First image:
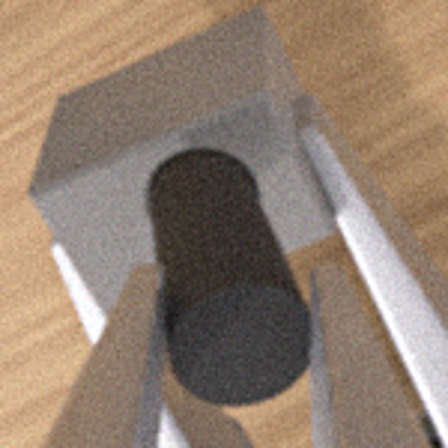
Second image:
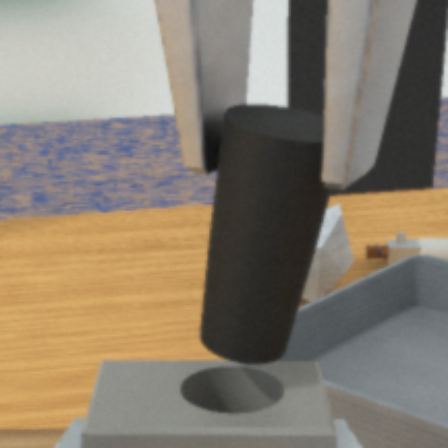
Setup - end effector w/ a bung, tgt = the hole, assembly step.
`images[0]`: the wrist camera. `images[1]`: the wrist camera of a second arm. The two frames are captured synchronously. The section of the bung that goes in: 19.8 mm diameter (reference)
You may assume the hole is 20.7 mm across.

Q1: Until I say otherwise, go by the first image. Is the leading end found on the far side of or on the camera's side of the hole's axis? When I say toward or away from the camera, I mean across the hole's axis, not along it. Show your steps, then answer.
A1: The first image: leading end at (201, 198), hole at (202, 200)
The second image: leading end at (243, 341), hole at (232, 388)
Let g be the gap along the axis, d the offset away from the first image's camera, and s the offset to the right in the first image
s ≈ -0.3 mm
In the first image it looks -0.3 mm out along the axis: 0.47 g + 0.88 d = -0.3
In the second image it looks 9.4 mm out along the axis: 0.89 g - 0.4 d - 0.21 s = 9.4
Solving: g = 8.3 mm, d = -4.8 mm
So: camera's side
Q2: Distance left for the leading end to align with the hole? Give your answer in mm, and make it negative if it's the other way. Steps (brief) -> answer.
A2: Leading end at (201, 198), hole at (202, 200)
Gap along the axis ≈ 8.3 mm
Pushed straight in, it lands at (202, 176)
Its miss has a component of 1.7 px left
Scale that way ≈ 5.69 px/mm
Offset = 1.7 / 5.69 = 0.3 mm
So: -0.3
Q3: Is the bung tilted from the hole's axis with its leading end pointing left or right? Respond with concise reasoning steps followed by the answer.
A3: Leading end at (201, 198)
30 mm back along its center line: (228, 296)
If it were straight, that would be at (195, 293)
The difference has a component of 33.6 px right
At about 6.75 px/mm, that's 33.6 / 6.75 = 5.0 mm
Its back end leans asin(5.0 / 30) = 10° that way, so its leading end points left
So: left
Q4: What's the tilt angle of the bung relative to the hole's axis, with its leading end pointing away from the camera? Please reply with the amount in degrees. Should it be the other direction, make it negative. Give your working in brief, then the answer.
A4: Leading end at (201, 198)
30 mm back along its center line: (228, 296)
If it were straight, that would be at (195, 293)
The difference has a component of 1.8 px away from the camera
At about 5.7 px/mm, that's 1.8 / 5.7 = 0.3 mm
Its back end leans asin(0.3 / 30) = 1° that way, so its leading end points towards the camera
So: -1
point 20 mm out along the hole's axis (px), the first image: (199, 258)
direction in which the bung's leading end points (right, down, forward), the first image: [-0.15, -0.53, 0.83]
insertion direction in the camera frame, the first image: [0.01, -0.52, 0.86]
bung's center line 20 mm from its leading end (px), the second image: (261, 248)
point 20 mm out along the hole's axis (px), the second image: (234, 294)
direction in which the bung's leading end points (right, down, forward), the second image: [-0.14, 0.82, 0.56]
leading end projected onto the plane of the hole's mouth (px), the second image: (242, 379)
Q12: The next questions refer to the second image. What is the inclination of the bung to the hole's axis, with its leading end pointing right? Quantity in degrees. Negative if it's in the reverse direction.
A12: -8
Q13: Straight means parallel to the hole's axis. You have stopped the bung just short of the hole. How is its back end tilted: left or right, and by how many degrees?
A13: Right, 8°
